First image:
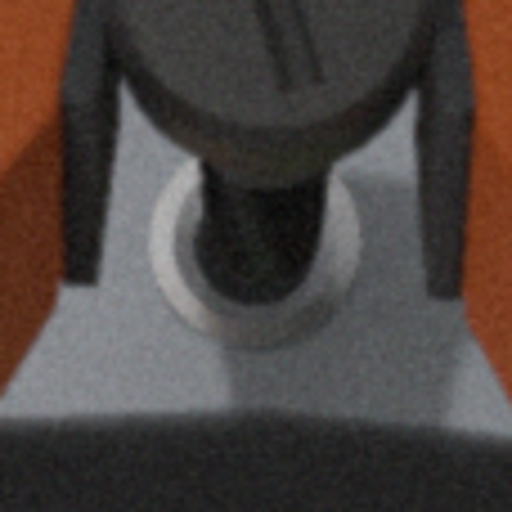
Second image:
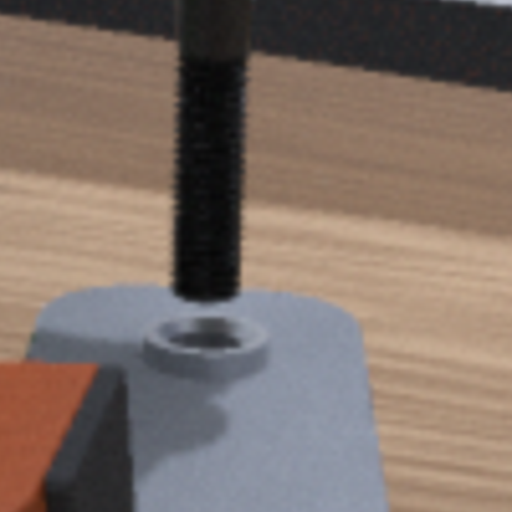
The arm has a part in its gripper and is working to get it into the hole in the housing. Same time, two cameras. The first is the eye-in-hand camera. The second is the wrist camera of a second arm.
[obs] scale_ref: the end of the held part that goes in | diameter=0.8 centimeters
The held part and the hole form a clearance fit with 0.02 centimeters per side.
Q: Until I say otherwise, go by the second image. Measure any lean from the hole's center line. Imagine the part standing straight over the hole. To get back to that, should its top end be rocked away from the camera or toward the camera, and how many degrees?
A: Away from the camera, 2 degrees.
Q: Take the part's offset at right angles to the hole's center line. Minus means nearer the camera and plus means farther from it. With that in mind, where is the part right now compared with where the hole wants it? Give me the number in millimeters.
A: -1 mm
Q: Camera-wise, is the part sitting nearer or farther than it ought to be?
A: nearer
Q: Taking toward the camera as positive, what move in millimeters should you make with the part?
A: -1 mm
